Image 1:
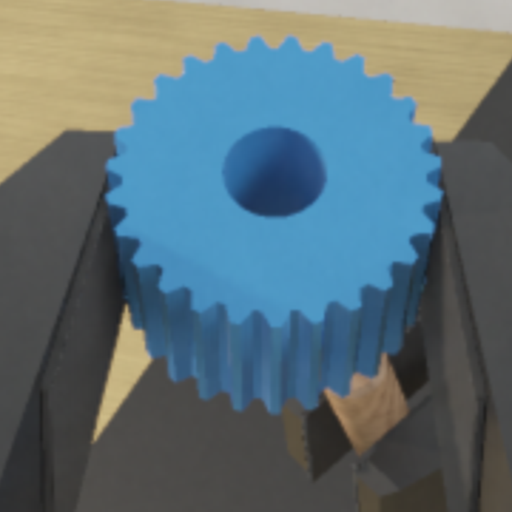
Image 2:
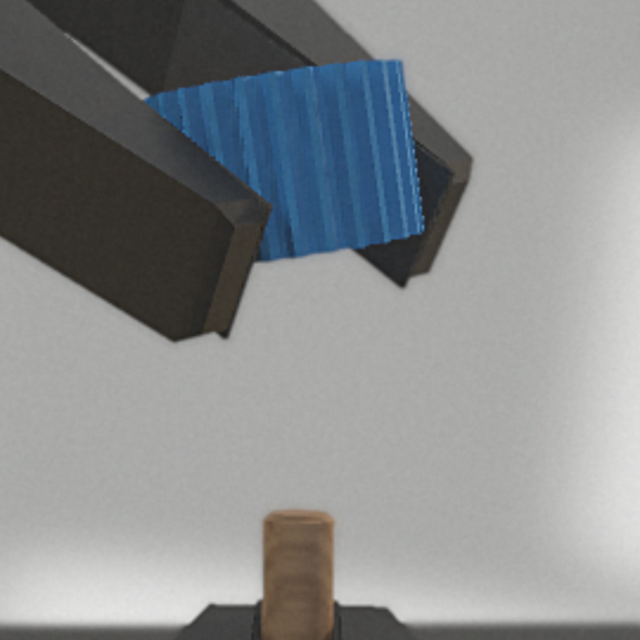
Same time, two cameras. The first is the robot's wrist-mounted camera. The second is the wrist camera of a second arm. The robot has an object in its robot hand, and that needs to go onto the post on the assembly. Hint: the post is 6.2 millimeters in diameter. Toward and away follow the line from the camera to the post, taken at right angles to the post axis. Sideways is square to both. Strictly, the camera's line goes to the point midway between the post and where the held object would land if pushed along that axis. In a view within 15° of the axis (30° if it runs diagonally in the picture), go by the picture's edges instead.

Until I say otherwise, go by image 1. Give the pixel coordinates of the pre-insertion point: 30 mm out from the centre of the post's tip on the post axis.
[272, 188]
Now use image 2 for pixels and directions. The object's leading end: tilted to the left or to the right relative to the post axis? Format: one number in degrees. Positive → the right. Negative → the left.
9
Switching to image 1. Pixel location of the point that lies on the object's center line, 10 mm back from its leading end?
[274, 200]
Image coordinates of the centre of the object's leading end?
[273, 268]
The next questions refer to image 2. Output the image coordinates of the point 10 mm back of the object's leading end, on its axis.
[278, 129]
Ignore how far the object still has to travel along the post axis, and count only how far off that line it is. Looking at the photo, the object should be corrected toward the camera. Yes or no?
Yes
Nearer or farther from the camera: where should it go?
nearer
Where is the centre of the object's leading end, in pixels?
[296, 248]
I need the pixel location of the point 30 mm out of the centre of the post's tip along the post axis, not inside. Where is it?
[303, 153]
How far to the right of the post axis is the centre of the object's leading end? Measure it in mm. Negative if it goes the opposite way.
-0.5
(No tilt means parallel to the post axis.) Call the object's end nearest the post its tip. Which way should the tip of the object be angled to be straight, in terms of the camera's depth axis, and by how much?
Toward the camera, 9°
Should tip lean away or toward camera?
toward
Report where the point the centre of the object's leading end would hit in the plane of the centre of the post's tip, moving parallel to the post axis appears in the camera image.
[292, 508]
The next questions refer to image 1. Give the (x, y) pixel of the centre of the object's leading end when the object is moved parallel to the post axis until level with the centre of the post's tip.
[332, 388]
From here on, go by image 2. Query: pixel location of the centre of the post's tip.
[298, 512]
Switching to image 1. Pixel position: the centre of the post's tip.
[350, 361]
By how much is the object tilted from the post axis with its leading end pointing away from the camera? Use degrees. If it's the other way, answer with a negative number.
6
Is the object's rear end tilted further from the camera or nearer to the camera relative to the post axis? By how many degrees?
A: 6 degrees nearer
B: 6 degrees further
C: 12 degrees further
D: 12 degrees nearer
A
